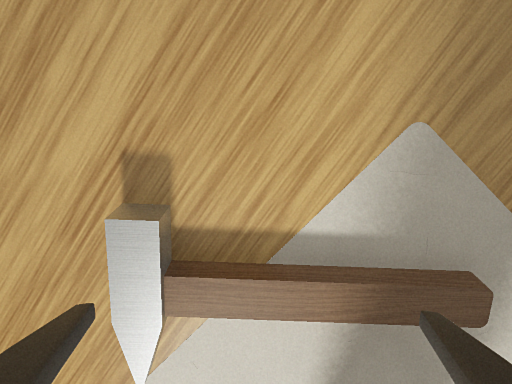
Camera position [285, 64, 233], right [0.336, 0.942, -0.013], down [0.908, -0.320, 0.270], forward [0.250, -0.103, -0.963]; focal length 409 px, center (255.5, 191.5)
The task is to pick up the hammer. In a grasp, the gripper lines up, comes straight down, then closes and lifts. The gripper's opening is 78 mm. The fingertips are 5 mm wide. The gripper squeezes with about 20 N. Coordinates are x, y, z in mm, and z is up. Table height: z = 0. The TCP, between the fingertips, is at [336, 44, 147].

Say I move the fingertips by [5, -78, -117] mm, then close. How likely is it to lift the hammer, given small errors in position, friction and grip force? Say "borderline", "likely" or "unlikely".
borderline
